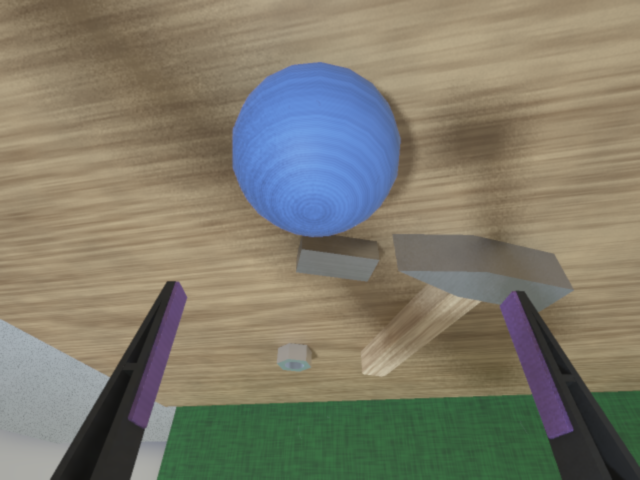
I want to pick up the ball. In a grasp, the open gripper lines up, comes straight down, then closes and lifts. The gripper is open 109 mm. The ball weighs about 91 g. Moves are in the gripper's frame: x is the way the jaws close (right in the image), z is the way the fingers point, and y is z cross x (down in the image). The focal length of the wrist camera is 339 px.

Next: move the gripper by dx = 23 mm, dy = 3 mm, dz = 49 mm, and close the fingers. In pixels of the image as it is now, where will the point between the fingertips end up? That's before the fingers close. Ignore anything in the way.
(394, 202)

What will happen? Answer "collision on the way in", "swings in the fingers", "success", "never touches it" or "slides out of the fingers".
collision on the way in

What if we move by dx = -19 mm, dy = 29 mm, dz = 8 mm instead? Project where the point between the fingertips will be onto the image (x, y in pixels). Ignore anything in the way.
(293, 311)

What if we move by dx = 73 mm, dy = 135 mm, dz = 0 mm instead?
(441, 408)
